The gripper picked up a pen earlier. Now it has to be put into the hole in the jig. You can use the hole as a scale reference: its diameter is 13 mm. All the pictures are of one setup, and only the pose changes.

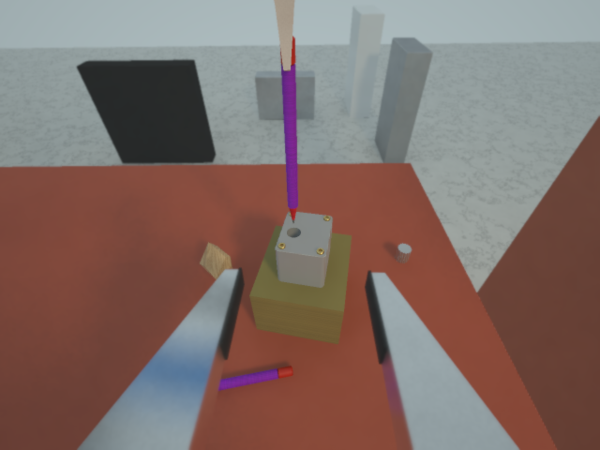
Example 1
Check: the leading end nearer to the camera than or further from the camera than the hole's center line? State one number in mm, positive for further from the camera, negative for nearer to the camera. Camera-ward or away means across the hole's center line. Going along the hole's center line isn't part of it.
0.0

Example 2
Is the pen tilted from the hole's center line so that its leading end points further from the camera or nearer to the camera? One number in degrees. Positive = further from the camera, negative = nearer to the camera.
0

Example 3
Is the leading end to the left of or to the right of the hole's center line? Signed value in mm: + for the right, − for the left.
0.0

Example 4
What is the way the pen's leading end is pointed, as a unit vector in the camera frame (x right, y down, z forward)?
[0.01, 0.73, 0.68]

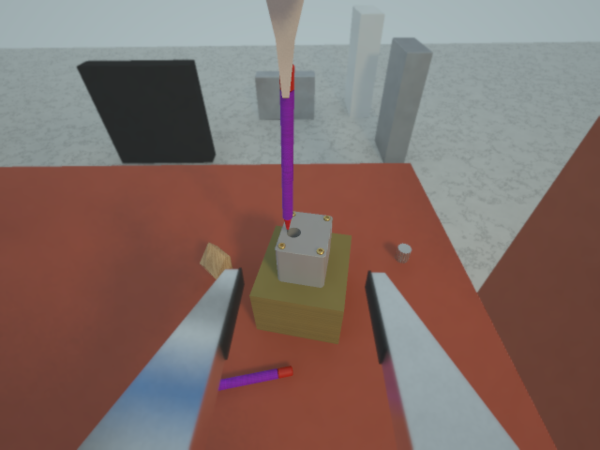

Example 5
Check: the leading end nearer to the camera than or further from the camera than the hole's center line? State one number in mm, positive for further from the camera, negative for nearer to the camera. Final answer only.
+0.4

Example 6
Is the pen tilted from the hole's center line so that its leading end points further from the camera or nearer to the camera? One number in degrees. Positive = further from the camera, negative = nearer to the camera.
+4

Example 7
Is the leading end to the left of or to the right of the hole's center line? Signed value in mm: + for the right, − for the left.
-5.5

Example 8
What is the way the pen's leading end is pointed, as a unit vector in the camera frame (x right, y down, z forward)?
[-0.03, 0.68, 0.73]

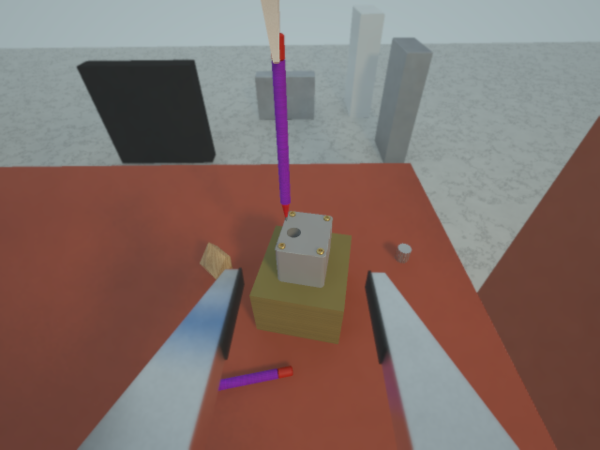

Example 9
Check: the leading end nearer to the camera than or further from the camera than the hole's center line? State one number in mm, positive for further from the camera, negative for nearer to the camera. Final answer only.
+4.5

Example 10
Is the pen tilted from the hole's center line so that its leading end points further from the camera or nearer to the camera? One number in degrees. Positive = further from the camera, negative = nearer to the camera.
-4

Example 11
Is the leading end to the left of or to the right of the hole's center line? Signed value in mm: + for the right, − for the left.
-6.2

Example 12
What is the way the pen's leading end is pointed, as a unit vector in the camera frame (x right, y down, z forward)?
[0.01, 0.78, 0.63]

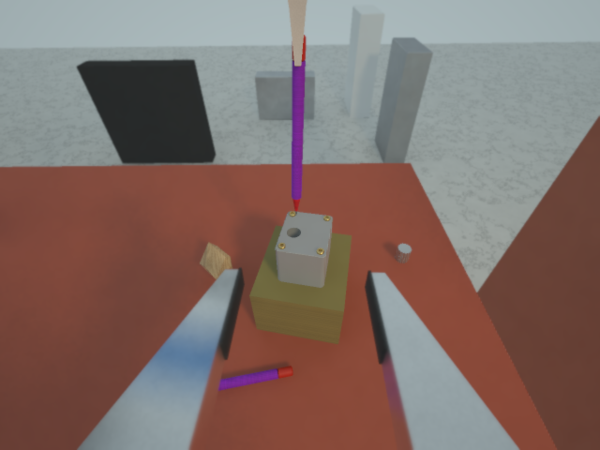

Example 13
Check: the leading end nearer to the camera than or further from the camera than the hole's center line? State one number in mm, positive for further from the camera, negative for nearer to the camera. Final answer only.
+14.8

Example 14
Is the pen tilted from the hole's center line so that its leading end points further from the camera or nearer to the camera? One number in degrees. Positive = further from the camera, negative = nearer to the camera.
-2

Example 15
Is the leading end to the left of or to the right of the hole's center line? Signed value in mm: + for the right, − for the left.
+2.6

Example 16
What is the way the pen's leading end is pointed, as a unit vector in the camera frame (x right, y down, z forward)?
[-0.02, 0.76, 0.65]
